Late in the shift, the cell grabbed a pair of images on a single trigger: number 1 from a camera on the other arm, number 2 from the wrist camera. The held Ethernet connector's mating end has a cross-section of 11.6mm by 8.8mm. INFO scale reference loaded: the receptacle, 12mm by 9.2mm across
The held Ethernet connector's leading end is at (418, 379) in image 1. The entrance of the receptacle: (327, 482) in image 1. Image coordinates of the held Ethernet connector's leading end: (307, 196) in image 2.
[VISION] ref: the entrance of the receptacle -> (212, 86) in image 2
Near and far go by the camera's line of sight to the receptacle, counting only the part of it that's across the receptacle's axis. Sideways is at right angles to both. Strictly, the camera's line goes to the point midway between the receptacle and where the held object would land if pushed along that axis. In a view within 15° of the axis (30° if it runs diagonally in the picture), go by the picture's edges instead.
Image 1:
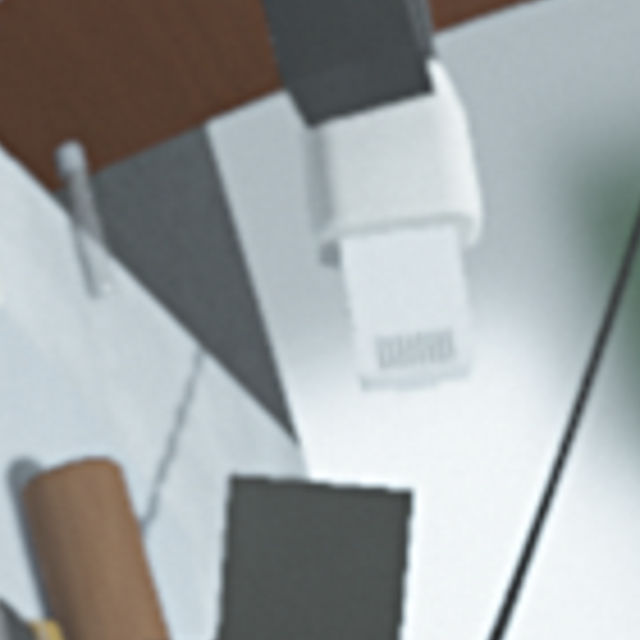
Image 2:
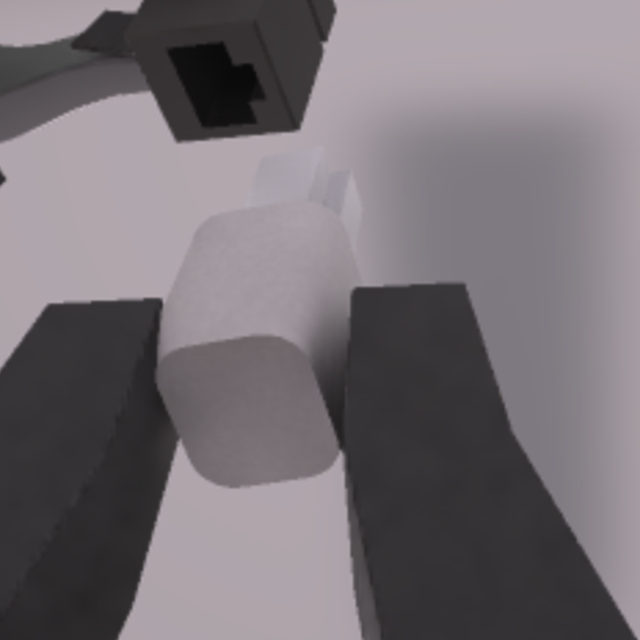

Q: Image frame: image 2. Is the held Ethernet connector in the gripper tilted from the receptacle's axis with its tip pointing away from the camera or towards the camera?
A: away

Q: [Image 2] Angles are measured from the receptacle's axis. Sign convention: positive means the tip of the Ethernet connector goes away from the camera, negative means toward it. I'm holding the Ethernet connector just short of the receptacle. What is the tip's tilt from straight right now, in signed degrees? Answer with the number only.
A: 14.3

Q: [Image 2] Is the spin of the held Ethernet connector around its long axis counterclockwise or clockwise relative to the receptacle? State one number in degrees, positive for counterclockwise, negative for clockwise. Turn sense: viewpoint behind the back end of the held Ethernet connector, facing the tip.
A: +1.5

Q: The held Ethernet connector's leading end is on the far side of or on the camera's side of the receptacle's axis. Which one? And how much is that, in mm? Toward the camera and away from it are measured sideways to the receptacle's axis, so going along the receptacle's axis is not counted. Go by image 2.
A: far side, 0.1 mm

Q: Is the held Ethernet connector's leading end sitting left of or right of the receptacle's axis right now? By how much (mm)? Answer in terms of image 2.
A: right, 13.8 mm

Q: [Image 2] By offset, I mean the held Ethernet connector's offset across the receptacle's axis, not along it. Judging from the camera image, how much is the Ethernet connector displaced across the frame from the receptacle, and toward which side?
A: 13.8 mm toward the right

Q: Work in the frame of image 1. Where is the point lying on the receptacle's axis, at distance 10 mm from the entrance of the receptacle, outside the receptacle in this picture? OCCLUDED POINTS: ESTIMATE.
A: (336, 373)

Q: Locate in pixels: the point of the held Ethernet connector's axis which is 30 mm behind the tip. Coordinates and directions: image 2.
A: (255, 389)

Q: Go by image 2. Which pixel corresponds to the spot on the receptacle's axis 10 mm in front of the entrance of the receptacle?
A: (187, 145)

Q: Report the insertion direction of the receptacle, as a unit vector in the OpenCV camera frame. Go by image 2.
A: [0.10, -0.63, 0.77]

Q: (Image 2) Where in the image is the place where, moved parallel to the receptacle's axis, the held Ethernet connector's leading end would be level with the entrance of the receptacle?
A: (327, 126)

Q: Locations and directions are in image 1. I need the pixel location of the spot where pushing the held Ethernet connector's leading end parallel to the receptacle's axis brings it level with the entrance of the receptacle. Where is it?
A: (409, 492)

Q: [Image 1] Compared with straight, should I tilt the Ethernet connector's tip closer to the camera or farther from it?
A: Farther from the camera.

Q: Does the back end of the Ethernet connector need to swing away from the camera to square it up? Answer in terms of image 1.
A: No

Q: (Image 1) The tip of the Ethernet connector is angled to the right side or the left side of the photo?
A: It is angled to the right side.

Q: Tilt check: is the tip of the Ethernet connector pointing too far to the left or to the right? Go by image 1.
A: right
